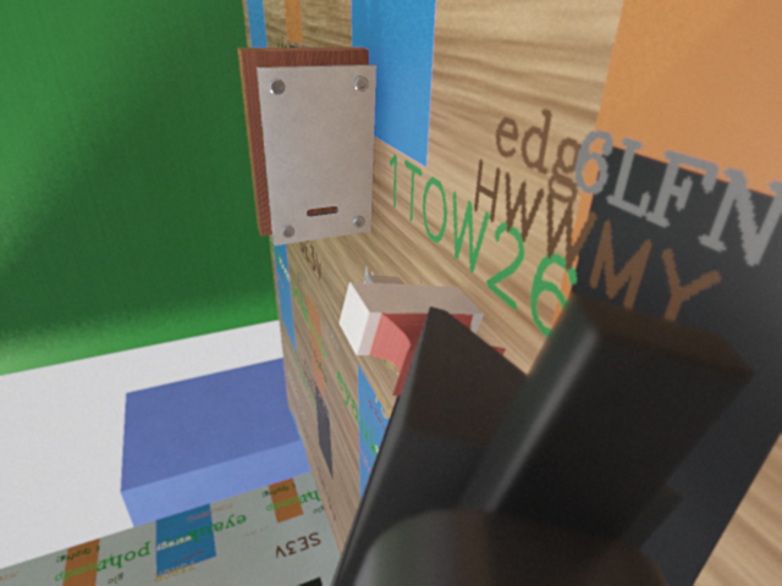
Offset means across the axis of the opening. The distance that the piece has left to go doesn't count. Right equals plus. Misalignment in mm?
3 mm
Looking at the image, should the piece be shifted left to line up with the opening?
Yes
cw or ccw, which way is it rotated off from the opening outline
cw
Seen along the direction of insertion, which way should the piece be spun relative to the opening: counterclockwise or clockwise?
It should be spun counterclockwise.
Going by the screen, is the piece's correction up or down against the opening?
The correction is down on the screen.
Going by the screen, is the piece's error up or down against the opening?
The error is up on the screen.
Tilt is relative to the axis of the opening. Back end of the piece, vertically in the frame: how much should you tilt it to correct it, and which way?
2°, down
